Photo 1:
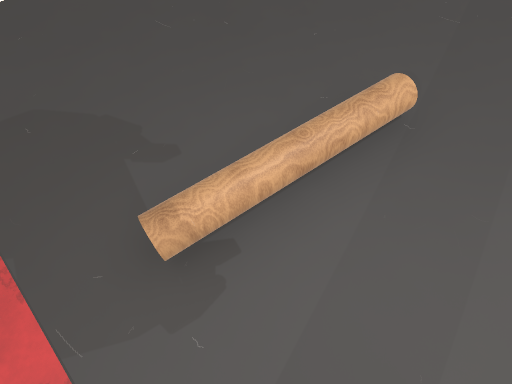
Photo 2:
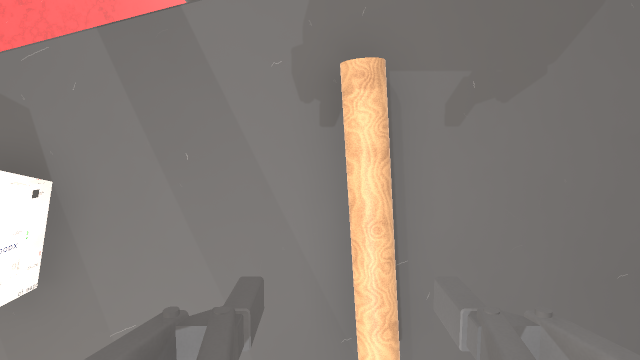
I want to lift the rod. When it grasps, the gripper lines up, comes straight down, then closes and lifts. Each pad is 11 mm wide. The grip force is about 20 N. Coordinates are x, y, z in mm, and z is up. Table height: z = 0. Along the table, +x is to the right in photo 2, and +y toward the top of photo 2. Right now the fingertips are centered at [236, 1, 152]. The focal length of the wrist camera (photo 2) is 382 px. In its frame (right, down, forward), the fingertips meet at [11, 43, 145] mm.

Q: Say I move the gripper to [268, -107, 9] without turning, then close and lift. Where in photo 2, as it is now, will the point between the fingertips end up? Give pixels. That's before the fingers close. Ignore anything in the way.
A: [375, 353]

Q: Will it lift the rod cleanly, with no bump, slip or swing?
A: Yes.

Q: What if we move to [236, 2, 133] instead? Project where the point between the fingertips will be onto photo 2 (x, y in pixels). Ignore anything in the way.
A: [345, 272]

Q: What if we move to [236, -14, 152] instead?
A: [348, 331]

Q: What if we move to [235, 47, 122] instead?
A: [342, 166]

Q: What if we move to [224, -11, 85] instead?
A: [317, 265]

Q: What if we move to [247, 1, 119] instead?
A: [366, 265]

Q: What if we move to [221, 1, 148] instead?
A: [307, 289]
